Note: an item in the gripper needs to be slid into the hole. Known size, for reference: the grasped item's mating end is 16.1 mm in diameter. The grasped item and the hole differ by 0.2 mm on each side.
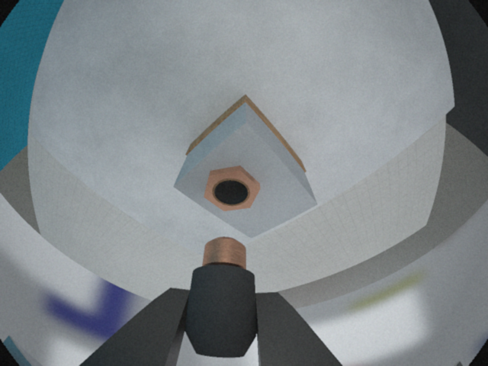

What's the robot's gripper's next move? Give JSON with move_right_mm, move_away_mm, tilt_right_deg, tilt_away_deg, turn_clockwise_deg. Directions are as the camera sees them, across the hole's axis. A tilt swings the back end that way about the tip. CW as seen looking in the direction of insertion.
{"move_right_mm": 0.8, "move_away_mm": -2.4, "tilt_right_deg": 0, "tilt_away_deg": 0, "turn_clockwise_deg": 0}

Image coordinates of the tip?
[225, 244]

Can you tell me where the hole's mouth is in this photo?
[231, 193]

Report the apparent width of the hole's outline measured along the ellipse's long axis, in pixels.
34

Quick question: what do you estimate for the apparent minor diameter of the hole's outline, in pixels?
24

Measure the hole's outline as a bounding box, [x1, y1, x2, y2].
[214, 180, 248, 204]

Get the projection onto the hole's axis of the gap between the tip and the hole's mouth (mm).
27.0

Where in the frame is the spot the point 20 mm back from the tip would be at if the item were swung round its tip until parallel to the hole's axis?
[222, 292]

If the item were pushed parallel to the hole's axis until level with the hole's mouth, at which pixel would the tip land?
[229, 196]

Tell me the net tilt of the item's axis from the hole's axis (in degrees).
0
